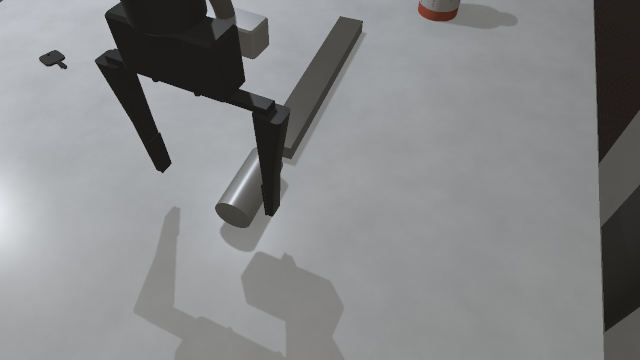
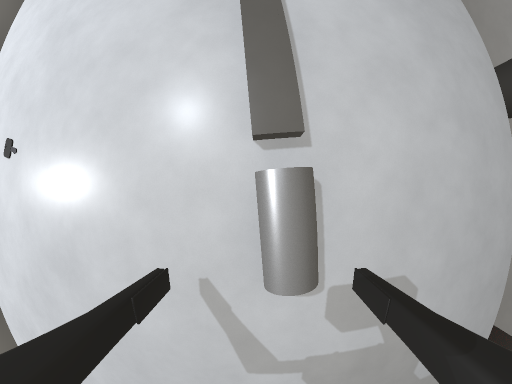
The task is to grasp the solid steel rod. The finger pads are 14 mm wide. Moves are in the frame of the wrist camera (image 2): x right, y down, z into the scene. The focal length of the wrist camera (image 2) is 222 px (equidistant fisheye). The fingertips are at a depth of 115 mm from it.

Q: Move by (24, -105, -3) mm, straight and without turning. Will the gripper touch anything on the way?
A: No

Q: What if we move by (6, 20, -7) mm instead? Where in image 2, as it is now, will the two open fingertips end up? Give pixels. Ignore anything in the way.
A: (177, 315) and (362, 312)

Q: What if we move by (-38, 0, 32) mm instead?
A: (140, 258) and (283, 265)

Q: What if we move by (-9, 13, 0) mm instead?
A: (158, 296) and (336, 300)
